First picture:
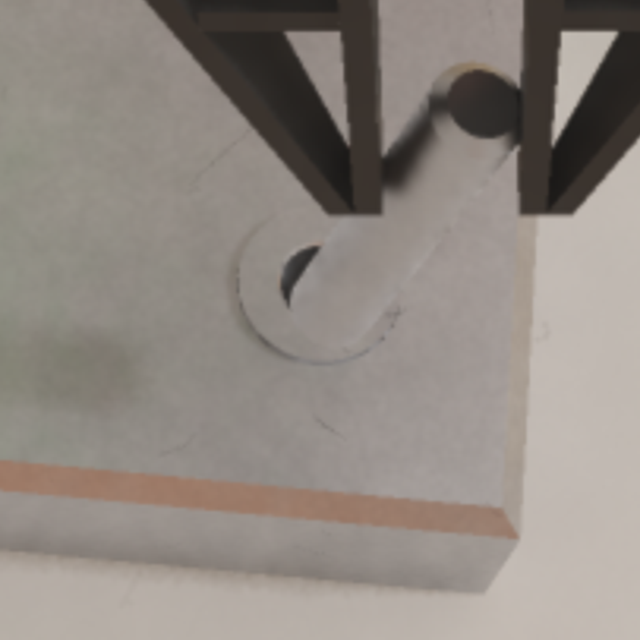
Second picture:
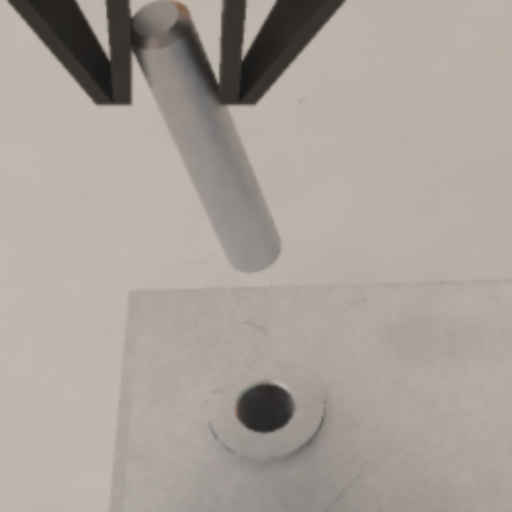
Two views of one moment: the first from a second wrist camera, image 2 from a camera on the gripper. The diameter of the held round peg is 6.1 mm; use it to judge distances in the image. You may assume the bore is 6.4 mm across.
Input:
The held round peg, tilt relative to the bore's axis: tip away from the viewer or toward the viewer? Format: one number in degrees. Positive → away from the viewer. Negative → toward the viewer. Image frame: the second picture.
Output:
-1
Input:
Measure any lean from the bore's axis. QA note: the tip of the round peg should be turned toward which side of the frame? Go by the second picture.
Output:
Left
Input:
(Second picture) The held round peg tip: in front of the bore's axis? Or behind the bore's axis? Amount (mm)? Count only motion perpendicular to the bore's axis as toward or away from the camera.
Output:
8.5 mm behind
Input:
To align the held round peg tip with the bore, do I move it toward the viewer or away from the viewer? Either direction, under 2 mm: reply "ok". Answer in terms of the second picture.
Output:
toward
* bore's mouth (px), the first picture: [321, 282]
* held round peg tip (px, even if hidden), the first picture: [328, 311]
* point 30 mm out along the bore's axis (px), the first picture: [359, 130]
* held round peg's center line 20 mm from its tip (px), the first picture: [403, 210]
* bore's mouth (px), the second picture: [265, 406]
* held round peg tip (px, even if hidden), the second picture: [256, 254]
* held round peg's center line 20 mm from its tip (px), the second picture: [206, 137]
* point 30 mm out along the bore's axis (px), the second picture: [238, 247]
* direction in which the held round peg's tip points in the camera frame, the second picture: [0.31, 0.56, 0.77]
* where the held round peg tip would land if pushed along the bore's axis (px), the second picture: [270, 342]
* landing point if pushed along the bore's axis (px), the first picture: [308, 384]
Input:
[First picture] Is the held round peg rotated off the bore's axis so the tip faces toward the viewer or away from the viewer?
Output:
toward
